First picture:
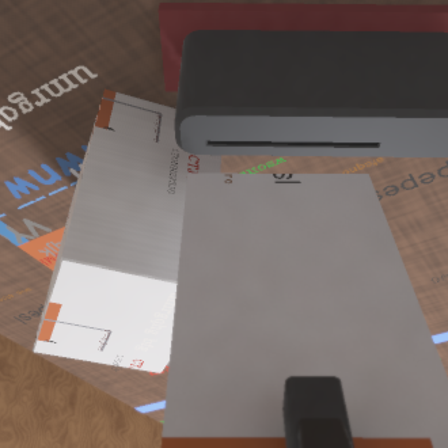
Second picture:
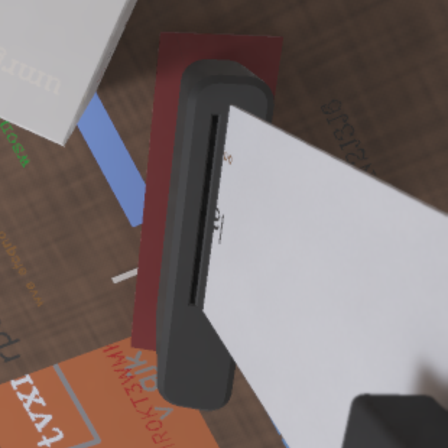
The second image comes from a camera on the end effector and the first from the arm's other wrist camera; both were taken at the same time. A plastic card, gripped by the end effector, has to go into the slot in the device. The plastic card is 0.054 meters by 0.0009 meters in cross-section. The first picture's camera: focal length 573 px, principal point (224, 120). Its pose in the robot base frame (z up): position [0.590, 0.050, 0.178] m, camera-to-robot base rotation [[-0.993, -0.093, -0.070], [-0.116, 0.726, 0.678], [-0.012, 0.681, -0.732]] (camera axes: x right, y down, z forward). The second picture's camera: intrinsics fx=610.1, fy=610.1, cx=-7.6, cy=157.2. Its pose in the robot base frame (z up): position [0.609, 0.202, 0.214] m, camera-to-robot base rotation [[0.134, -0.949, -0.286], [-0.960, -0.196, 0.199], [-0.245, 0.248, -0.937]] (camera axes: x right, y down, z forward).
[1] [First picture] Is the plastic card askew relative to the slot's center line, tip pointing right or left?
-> Left

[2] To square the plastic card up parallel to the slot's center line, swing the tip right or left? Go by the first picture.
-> Right

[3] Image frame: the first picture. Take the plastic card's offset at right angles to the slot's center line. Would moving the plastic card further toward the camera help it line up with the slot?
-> No

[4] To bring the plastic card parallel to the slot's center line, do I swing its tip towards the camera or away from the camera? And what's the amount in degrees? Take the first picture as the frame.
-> 14° towards

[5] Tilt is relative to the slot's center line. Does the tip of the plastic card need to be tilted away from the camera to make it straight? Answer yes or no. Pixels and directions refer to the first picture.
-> no
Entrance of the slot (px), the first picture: (292, 144)
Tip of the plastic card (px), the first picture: (278, 174)
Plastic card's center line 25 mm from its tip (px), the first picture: (286, 228)
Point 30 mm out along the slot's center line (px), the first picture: (300, 220)
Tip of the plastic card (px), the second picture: (217, 212)
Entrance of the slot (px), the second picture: (203, 214)
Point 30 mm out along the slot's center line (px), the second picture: (214, 258)
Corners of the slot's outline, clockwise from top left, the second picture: (212, 118), (218, 118), (195, 302), (190, 301)
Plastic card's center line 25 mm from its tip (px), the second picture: (259, 256)
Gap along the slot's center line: 14 mm
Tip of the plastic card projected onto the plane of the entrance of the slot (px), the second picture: (212, 195)
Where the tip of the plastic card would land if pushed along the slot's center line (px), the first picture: (275, 140)

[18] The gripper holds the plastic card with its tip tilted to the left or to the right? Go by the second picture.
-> The tip is tilted to the left.
